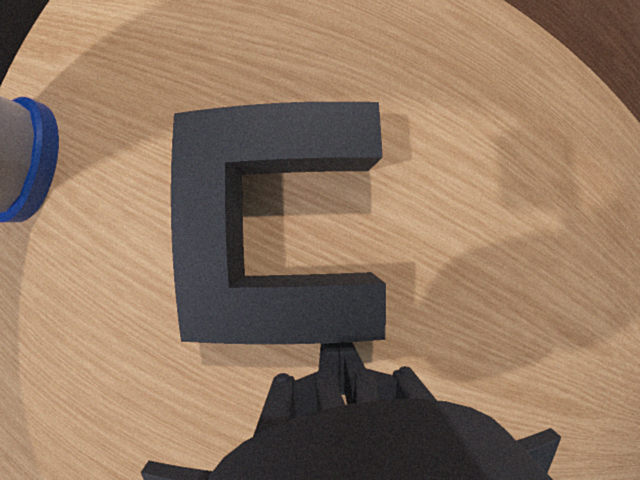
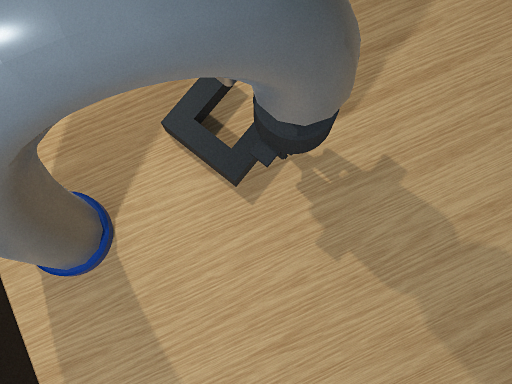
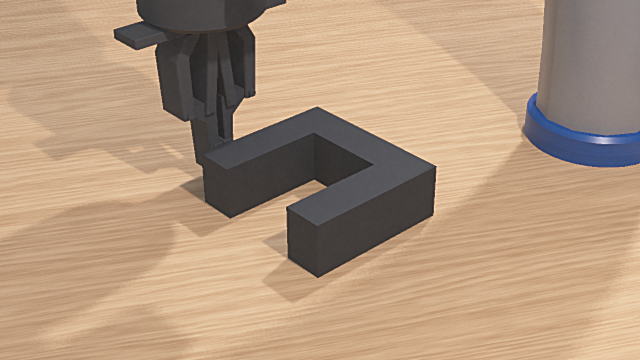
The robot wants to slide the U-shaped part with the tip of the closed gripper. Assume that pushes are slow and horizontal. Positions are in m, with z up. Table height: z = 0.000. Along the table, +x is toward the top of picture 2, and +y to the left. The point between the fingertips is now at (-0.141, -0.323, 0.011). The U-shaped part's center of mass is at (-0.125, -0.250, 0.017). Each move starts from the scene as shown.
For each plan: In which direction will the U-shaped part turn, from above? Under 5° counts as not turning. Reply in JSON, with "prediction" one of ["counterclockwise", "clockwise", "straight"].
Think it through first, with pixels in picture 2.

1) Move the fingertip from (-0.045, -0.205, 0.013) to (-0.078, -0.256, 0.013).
Center of mass: (221, 129)
Path: (182, 62) to (227, 90)
Looking along the push, its line passes 0.042 m left of the center of mass.
Pushing on the left turns it clockwise.
Answer: {"prediction": "clockwise"}

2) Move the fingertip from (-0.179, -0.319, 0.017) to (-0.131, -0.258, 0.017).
Center of mass: (221, 129)
Path: (284, 178) to (229, 134)
The line of the push goes through the center of mass.
That leaves almost no lever to turn it.
Answer: {"prediction": "straight"}

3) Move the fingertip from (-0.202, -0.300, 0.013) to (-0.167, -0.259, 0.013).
Center of mass: (221, 129)
Path: (267, 199) to (229, 167)
Looking along the push, its line passes 0.026 m left of the center of mass.
Pushing on the left turns it clockwise.
Answer: {"prediction": "clockwise"}

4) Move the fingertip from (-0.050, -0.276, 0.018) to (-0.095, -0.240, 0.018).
Center of mass: (221, 129)
Path: (245, 64) to (212, 102)
Looking along the push, its line passes 0.026 m right of the center of mass.
Pushing on the right turns it counterclockwise.
Answer: {"prediction": "counterclockwise"}

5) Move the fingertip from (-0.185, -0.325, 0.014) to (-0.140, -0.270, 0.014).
Center of mass: (221, 129)
Path: (290, 183) to (240, 143)
Looking along the push, its line passes 0.001 m right of the center of mass.
That leaves almost no lever to turn it.
Answer: {"prediction": "straight"}
